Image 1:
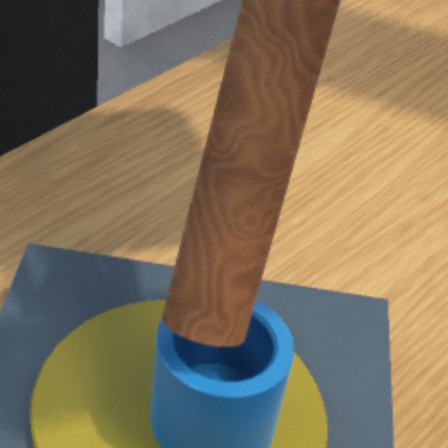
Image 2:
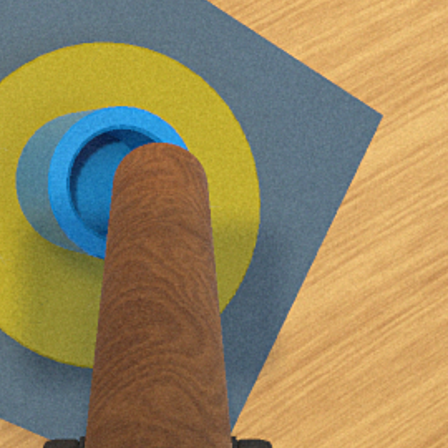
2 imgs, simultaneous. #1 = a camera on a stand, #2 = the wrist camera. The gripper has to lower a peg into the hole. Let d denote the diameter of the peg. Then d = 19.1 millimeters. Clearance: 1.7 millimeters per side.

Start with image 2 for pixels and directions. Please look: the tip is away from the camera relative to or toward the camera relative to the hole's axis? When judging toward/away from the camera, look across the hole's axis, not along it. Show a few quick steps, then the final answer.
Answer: Image 2: tip at (160, 187), hole at (124, 184)
Image 1: tip at (203, 327), hole at (225, 340)
Let g be the gap along the axis, d the offset away from image 2's camera, and s the offset downward in image 2
s ≈ 0.1 mm
In image 2 it looks 7.2 mm out along the axis: 0.3 g + 0.95 d = 7.2
In image 1 it looks 1.9 mm out along the axis: 0.66 g - 0.32 d + 0.68 s = 1.9
Solving: g = 5.6 mm, d = 5.8 mm
Answer: away

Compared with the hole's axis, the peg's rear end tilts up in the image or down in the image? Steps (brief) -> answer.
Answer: Tip at (160, 187)
50 mm back along its center line: (159, 307)
If it were straight, that would be at (265, 194)
The difference has a component of 119.5 px down in the image
At about 6.26 px/mm, that's 119.5 / 6.26 = 19.1 mm
Its rear end leans asin(19.1 / 50) = 22° that way, so its tip points up in the image
Answer: down

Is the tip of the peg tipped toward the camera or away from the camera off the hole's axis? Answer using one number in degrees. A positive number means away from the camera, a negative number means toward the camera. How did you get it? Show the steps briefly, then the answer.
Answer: Tip at (160, 187)
50 mm back along its center line: (159, 307)
If it were straight, that would be at (265, 194)
The difference has a component of 84.0 px toward the camera
At about 5.79 px/mm, that's 84.0 / 5.79 = 14.5 mm
Its rear end leans asin(14.5 / 50) = 17° that way, so its tip points away from the camera
Answer: 17
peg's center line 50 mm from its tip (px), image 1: (261, 110)
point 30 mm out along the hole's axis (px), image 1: (240, 245)
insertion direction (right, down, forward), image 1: [-0.03, 0.74, 0.67]
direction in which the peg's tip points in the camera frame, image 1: [-0.22, 0.94, 0.26]
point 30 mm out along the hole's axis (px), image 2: (175, 187)
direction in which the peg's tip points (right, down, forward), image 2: [-0.04, -0.48, 0.88]
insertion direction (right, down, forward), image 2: [-0.38, -0.12, 0.92]
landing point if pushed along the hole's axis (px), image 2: (151, 186)
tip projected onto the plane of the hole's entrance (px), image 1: (200, 344)

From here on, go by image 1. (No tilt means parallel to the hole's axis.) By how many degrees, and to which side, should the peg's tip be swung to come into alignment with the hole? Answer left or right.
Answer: 6 degrees, right

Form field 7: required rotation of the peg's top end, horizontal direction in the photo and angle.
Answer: Left, 6°
